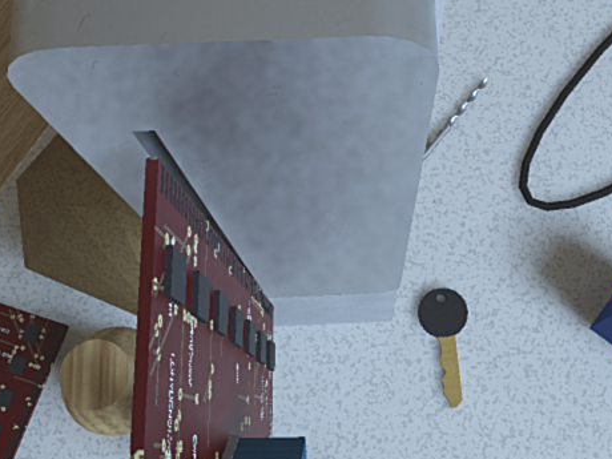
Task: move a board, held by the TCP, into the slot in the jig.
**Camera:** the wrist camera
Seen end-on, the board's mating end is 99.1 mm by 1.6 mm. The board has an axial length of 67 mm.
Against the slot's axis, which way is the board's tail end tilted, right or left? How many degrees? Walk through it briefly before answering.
Leading end at [231, 255]
30 mm back along its center line: [226, 422]
If it were straight, that would be at [231, 422]
The difference has a component of 4.4 px left
At about 5.82 px/mm, that's 4.4 / 5.82 = 0.8 mm
Its tail end leans asin(0.8 / 30) = 2° that way, so its leading end points right
Answer: 2° left
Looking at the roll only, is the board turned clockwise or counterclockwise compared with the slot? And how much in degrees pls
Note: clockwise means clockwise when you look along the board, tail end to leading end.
1° counterclockwise
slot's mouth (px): [219, 238]
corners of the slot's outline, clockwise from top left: [134, 135], [157, 134], [262, 290], [250, 290]
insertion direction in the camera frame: [-0.04, -0.97, 0.24]
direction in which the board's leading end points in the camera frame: [-0.02, -0.97, 0.25]
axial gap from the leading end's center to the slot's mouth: 3.4 mm
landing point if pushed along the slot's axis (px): [231, 237]
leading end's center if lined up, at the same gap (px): [219, 256]
